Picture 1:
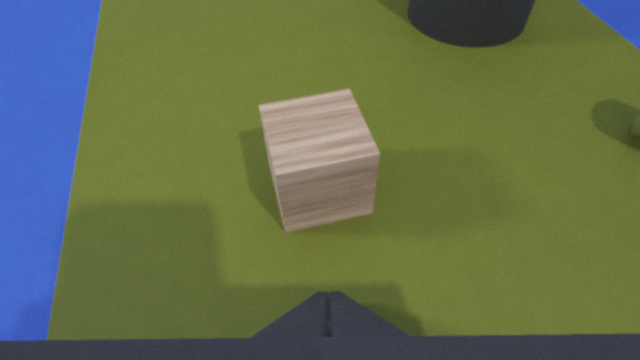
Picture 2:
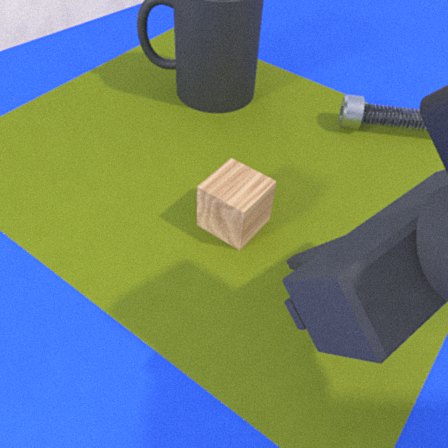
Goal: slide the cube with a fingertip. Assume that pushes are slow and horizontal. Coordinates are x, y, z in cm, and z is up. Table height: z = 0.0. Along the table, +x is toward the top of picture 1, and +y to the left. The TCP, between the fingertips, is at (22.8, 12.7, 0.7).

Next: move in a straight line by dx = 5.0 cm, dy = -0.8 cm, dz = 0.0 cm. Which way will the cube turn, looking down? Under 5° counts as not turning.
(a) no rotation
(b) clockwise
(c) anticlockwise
c
